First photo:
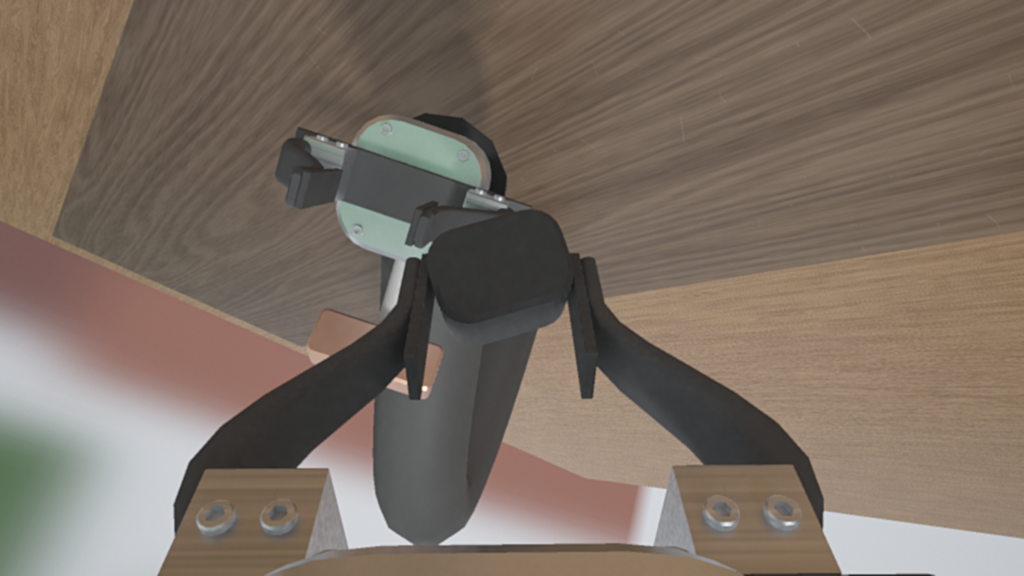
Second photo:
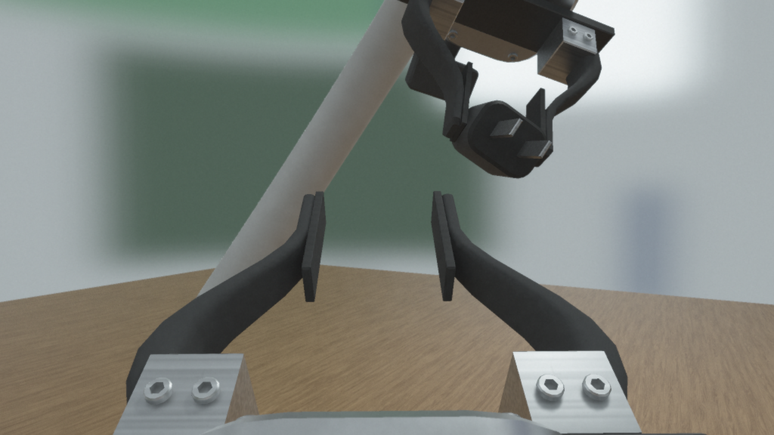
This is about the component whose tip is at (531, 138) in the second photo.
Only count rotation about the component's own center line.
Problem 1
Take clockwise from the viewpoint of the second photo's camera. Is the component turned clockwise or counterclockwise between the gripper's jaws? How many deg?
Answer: Clockwise, 16°

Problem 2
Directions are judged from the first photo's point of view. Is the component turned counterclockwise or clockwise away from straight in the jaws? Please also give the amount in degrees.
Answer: Counterclockwise, 16°

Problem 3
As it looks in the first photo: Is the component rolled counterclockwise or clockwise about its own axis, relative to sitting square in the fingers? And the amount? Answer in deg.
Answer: Counterclockwise, 16°
